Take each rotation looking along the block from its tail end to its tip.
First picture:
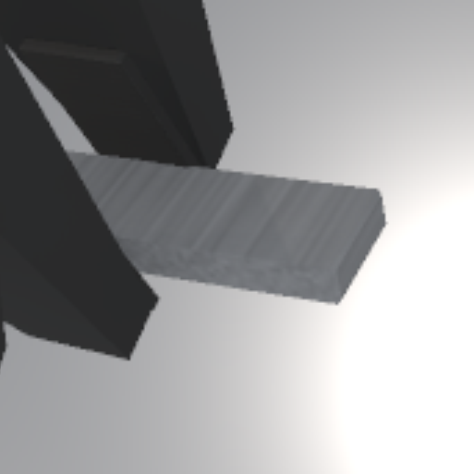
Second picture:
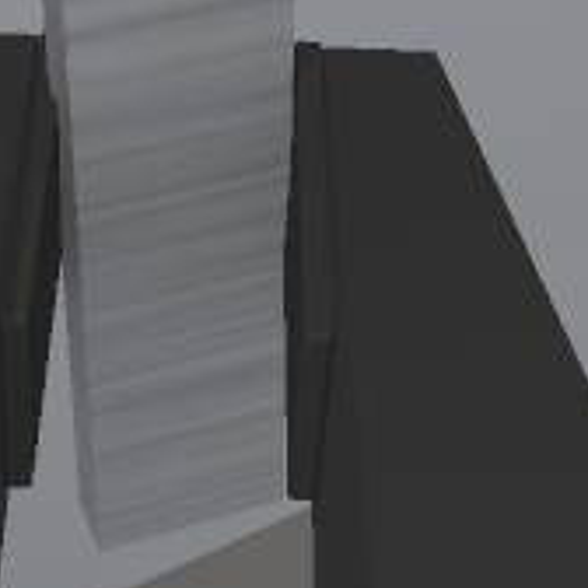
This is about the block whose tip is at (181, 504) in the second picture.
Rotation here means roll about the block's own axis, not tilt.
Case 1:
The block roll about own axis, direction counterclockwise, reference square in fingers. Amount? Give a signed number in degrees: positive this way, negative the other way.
+21.1
